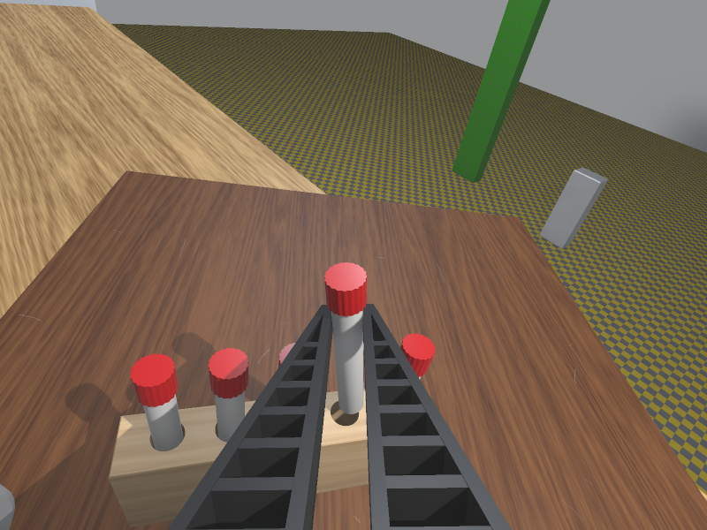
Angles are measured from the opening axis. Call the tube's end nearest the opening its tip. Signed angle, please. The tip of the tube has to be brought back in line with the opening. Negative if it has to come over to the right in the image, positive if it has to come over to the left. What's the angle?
9.4°
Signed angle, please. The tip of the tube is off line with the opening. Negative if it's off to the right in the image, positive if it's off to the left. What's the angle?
-9.4°
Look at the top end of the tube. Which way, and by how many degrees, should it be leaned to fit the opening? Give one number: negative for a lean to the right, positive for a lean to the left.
-9.4°
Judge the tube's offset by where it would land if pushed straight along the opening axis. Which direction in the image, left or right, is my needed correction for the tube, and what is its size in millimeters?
Left, 1.8 mm
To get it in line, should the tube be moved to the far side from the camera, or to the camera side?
To the camera side, 0.9 mm.
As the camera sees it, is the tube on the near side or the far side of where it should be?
the far side
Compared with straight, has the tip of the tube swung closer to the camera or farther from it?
farther
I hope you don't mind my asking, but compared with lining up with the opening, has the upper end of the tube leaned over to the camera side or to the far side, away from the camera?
Camera side
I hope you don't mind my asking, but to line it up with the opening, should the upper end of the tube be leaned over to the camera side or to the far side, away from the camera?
Far side
